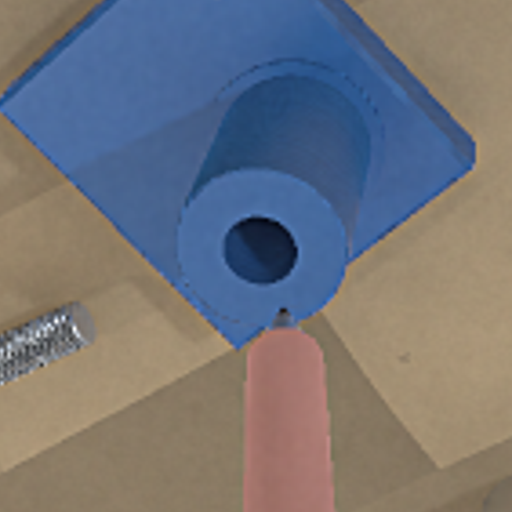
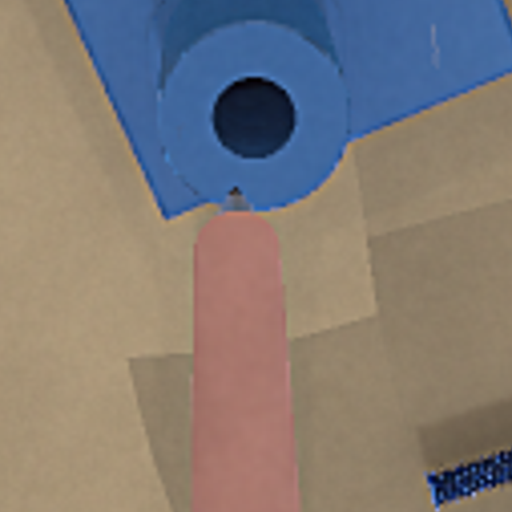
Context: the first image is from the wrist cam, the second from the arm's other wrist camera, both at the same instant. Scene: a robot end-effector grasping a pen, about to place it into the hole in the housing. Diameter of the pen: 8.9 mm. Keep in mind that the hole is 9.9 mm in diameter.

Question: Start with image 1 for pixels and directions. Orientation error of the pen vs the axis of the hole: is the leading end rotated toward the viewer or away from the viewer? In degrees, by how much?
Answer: Away, 5°

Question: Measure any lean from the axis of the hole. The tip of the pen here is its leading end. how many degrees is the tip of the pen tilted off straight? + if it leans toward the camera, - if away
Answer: -5°

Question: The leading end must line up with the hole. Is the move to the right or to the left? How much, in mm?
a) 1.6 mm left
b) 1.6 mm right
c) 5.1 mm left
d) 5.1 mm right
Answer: c

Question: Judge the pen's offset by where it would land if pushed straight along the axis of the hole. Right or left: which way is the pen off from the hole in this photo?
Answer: It's off to the right.

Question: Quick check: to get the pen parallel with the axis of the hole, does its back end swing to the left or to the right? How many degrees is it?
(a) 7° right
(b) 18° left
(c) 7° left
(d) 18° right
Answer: c

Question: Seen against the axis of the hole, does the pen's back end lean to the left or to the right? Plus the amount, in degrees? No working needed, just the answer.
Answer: Right, 7°

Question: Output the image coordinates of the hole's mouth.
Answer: [259, 250]

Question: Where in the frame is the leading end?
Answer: [283, 310]

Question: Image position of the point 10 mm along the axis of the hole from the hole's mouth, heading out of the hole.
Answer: [248, 285]

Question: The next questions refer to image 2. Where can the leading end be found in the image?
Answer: [235, 191]

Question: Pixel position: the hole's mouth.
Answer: [254, 118]

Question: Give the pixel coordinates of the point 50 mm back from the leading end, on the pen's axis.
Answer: [243, 442]

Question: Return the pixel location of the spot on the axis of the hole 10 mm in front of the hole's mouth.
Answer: [256, 140]

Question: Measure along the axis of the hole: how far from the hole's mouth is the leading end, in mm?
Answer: 14.6 mm

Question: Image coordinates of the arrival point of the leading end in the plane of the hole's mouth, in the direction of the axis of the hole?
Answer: [233, 155]

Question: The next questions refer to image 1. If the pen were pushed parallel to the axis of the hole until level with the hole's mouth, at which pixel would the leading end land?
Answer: [298, 258]

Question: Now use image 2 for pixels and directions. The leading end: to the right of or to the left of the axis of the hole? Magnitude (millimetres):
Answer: Left, 2.4 mm

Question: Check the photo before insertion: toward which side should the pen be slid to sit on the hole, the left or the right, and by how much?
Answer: The right, 2.4 mm
